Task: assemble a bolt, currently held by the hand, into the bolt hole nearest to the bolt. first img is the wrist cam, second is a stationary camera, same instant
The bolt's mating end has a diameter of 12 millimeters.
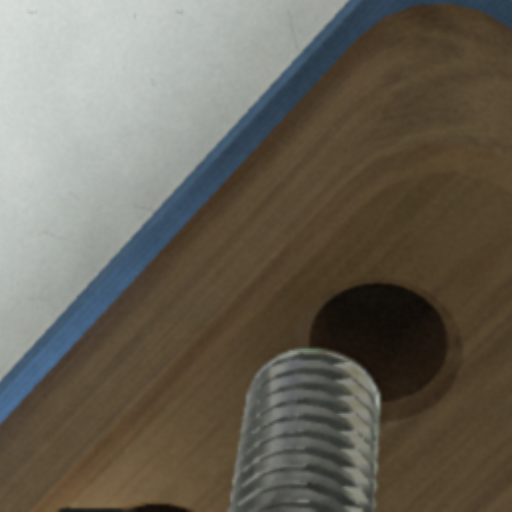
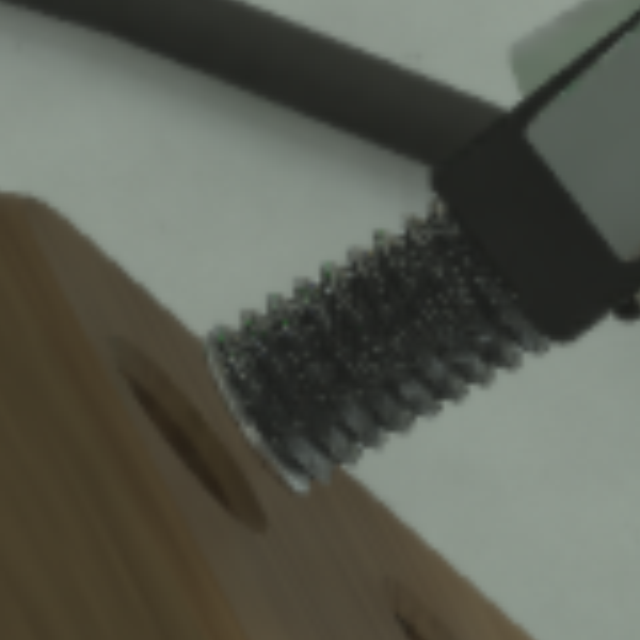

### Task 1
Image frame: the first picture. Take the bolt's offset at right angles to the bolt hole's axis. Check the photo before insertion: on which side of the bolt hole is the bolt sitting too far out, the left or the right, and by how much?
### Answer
The left, 5 mm

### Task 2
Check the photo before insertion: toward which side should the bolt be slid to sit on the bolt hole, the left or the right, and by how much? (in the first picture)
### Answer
The right, 5 mm

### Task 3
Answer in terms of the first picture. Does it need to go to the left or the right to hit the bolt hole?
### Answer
right

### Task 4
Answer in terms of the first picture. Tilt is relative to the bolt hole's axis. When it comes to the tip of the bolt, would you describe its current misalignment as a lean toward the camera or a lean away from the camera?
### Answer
Toward

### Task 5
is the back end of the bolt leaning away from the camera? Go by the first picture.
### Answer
yes

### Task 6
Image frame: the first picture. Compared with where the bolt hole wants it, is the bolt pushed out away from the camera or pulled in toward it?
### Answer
Pushed out
